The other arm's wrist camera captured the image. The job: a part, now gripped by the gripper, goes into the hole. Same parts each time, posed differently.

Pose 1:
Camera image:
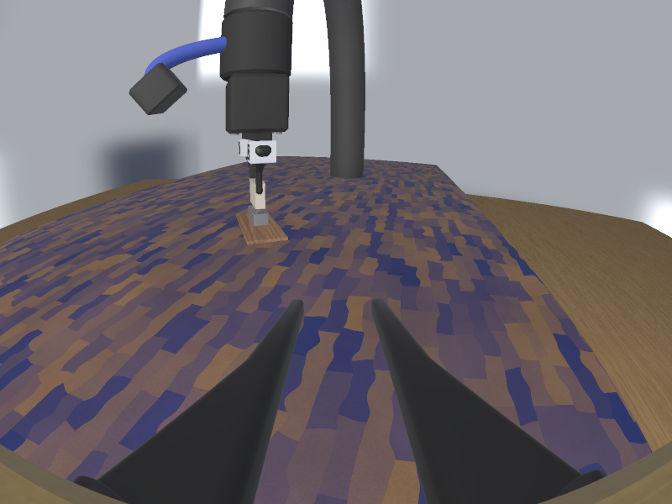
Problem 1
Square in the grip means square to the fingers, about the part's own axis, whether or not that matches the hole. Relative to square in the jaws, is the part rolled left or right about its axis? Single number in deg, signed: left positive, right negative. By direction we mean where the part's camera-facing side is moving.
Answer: 0.0

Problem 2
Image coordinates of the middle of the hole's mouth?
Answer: [257, 209]

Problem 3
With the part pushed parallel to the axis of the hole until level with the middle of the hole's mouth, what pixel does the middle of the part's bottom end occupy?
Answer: [257, 209]

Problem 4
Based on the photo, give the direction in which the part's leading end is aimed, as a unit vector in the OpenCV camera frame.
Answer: [-0.03, 0.93, 0.36]

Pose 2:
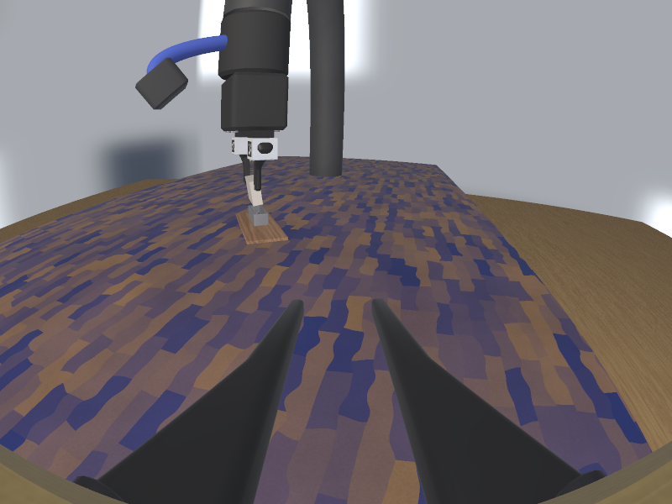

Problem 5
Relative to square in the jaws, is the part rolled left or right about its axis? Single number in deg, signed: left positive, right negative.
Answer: 6.6

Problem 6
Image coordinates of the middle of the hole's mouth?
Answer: [257, 209]

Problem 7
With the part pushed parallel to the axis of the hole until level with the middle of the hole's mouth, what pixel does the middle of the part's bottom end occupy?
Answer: [255, 207]

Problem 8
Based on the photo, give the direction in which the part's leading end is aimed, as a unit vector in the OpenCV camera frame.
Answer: [0.09, 0.91, 0.41]

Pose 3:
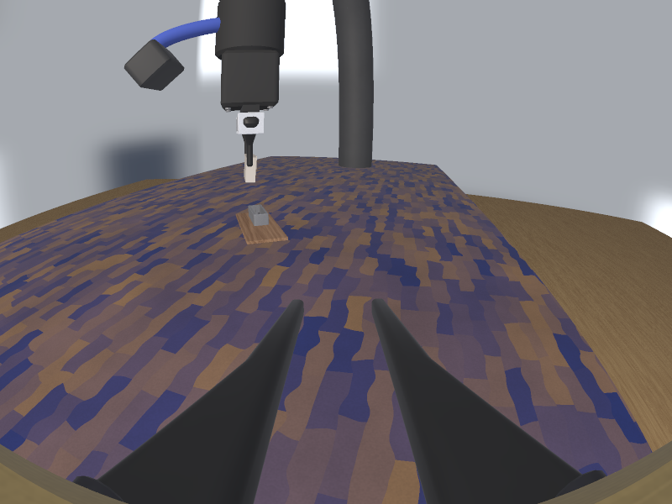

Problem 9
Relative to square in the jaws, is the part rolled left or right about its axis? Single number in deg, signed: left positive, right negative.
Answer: 0.0

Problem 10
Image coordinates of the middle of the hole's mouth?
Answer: [257, 209]

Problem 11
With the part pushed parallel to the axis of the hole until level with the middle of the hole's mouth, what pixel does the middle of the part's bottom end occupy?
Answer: [250, 207]

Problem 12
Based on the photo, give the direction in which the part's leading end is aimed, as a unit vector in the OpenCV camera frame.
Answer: [-0.10, 0.93, 0.36]

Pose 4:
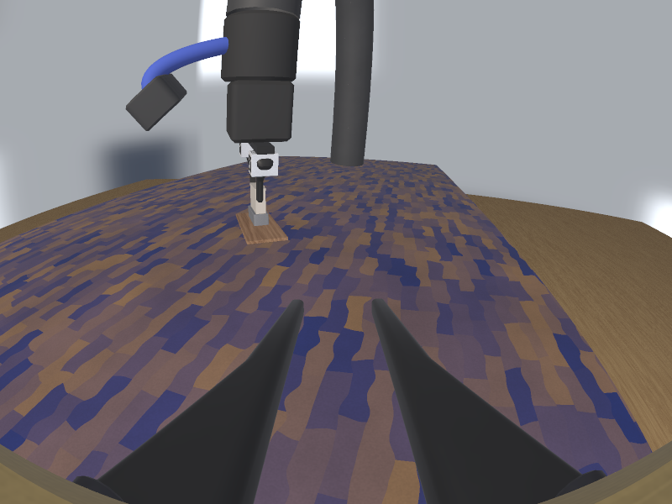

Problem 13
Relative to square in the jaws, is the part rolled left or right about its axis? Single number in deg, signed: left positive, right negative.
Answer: 0.0

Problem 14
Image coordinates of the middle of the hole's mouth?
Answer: [257, 209]

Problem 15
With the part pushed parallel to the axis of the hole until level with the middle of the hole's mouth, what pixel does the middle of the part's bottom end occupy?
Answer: [258, 209]

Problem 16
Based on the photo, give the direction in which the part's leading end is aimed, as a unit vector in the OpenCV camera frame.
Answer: [-0.03, 0.93, 0.36]

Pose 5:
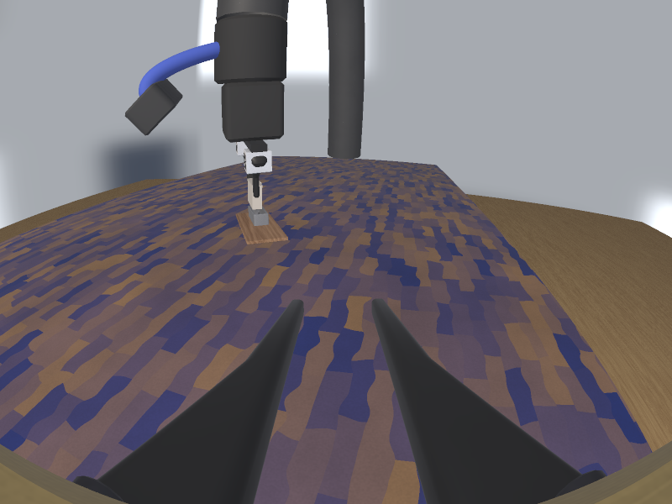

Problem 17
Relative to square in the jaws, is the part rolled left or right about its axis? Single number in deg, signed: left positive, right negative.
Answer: 0.3

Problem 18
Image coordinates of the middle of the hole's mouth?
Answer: [257, 209]

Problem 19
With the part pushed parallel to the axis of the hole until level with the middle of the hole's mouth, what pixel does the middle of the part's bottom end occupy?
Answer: [254, 206]

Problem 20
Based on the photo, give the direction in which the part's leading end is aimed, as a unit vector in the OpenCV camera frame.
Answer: [-0.07, 0.91, 0.40]

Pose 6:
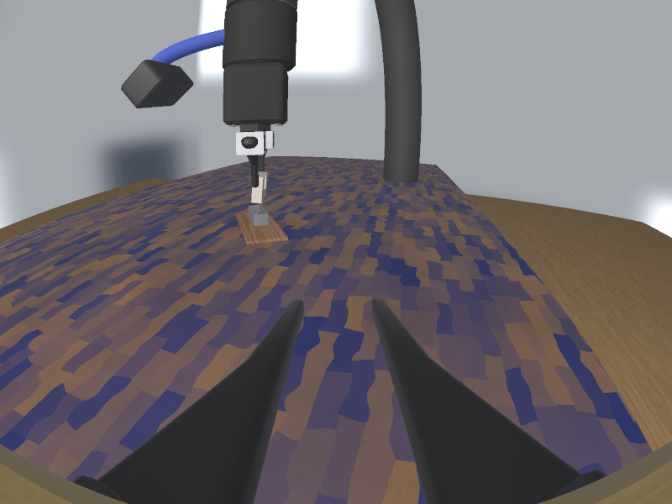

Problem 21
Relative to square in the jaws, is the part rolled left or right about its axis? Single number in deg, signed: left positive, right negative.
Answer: 0.0

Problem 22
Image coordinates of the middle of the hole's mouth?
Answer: [257, 209]

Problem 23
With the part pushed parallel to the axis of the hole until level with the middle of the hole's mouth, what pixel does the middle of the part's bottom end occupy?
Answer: [259, 211]

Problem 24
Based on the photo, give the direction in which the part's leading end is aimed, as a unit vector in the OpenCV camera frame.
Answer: [-0.12, 0.93, 0.34]
